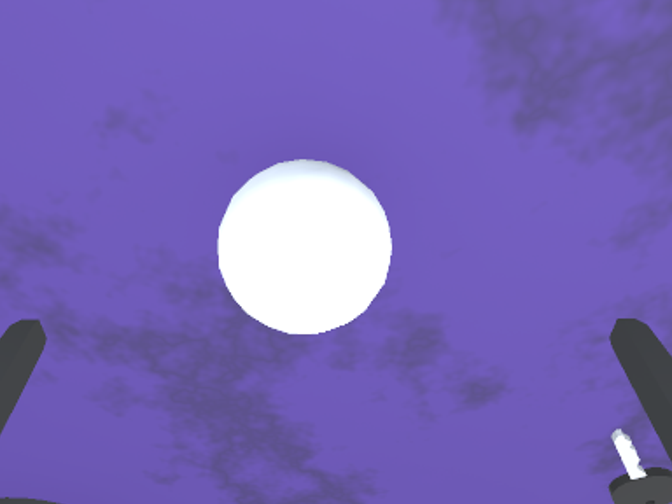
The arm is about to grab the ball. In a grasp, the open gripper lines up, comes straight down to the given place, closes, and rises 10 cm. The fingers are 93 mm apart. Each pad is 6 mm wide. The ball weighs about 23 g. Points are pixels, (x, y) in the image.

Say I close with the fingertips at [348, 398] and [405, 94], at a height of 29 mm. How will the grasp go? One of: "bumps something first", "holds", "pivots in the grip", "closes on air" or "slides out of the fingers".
slides out of the fingers
